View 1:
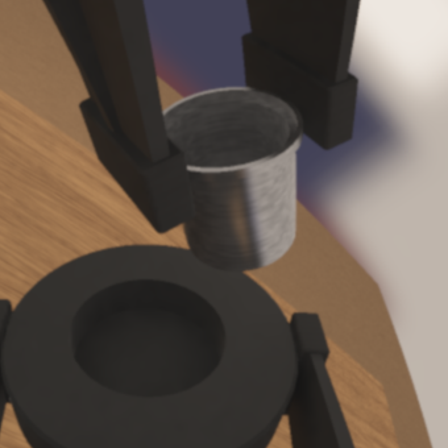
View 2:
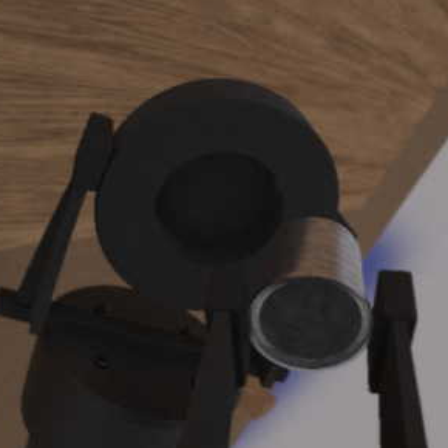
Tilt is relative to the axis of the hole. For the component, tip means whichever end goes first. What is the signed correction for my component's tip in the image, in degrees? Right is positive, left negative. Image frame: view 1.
-14.0°

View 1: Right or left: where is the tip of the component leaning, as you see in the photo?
right

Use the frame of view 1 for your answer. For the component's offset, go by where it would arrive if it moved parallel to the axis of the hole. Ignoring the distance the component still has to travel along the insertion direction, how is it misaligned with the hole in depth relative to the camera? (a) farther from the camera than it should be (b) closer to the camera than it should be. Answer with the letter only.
a

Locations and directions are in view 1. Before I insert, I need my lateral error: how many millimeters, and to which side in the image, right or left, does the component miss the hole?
18 mm, right

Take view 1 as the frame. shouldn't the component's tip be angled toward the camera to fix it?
yes

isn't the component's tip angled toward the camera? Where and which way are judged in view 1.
no
